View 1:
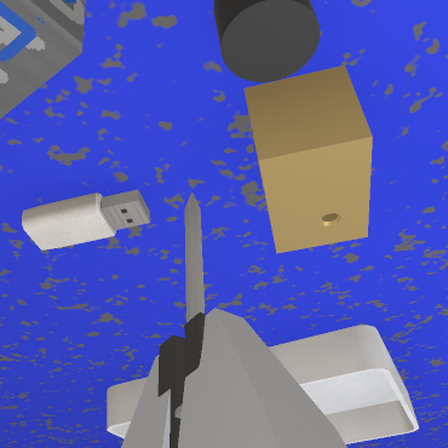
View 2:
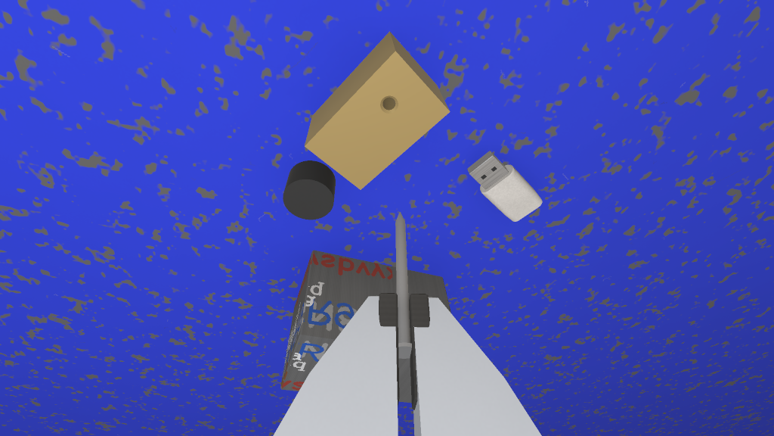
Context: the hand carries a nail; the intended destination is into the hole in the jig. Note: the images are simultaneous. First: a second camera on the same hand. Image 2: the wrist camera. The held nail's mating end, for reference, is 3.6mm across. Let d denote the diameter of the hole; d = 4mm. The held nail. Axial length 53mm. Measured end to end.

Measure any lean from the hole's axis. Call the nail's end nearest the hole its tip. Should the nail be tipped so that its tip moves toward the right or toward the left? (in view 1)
Its tip should move toward the left.
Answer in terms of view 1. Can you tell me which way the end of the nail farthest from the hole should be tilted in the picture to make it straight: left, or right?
Right
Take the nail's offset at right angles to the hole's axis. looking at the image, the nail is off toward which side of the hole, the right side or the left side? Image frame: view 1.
the left side
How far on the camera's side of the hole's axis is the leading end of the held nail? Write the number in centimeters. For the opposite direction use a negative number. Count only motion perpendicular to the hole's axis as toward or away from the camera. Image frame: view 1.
+2.52
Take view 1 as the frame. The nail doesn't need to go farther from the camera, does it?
Yes, it does.
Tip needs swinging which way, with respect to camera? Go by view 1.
Toward the camera.
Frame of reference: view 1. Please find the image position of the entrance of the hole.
(330, 219)
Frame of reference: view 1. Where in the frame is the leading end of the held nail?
(192, 193)
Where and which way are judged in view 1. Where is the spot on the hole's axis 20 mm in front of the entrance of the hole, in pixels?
(349, 287)
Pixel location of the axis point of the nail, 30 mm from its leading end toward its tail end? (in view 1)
(195, 301)
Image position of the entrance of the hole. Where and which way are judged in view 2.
(389, 104)
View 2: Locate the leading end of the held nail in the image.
(400, 212)
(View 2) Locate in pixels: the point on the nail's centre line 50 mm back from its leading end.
(403, 341)
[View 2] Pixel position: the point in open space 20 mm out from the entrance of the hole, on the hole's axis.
(394, 134)
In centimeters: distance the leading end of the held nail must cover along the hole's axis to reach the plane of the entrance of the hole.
0.24 cm
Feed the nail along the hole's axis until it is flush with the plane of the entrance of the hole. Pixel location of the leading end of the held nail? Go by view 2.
(399, 208)
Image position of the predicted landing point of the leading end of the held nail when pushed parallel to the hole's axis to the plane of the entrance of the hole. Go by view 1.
(191, 185)
